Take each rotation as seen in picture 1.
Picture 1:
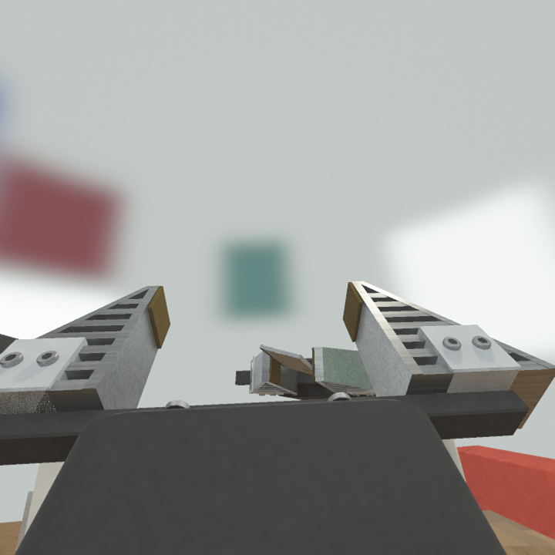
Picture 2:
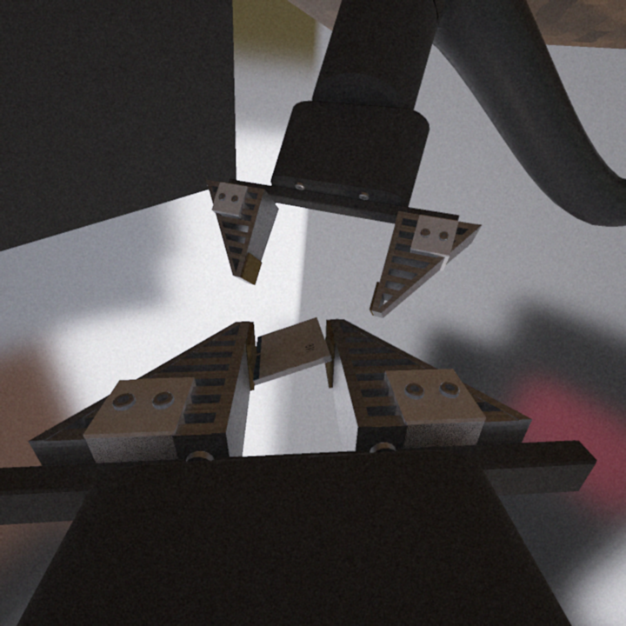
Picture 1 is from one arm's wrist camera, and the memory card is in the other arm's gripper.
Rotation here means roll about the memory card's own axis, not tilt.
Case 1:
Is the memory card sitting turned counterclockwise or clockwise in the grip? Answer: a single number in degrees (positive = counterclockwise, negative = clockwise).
-17
